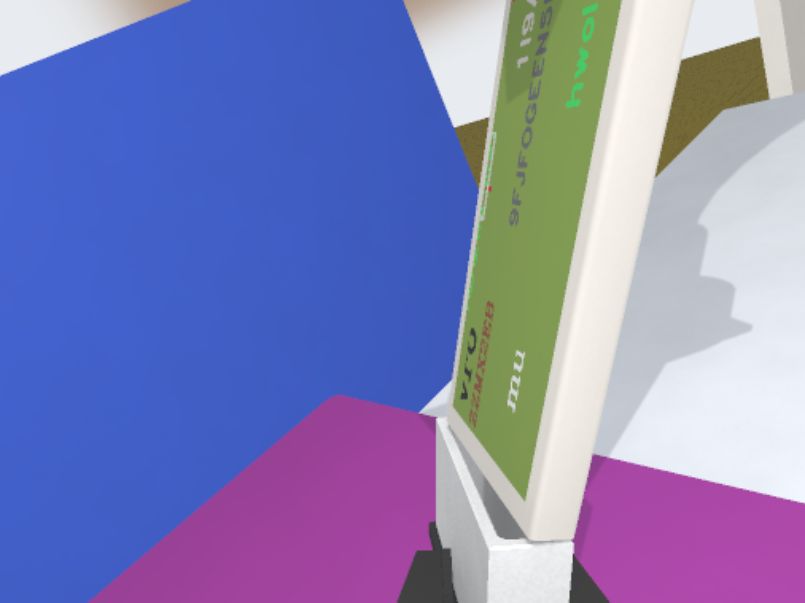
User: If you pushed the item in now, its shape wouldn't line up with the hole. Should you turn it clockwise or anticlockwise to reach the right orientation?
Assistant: Turn it clockwise.
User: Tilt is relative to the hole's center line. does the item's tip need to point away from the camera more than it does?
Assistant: yes
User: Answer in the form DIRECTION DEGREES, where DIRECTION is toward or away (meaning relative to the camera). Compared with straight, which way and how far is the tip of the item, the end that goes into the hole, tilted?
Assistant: toward 2
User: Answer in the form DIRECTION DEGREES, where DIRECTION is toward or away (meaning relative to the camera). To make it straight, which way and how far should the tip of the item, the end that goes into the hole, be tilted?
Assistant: away 2
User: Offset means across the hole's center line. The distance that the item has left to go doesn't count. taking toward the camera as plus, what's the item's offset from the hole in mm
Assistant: +3 mm
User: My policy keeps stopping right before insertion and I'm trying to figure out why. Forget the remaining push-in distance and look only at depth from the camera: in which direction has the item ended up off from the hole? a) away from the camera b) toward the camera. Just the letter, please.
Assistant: b
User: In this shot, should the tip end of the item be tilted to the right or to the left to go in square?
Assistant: It should be tilted to the right.
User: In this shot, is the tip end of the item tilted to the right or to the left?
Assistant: It's tilted to the left.
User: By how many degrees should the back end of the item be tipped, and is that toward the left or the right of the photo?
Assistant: 7°, toward the left.
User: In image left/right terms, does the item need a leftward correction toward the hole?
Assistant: Yes
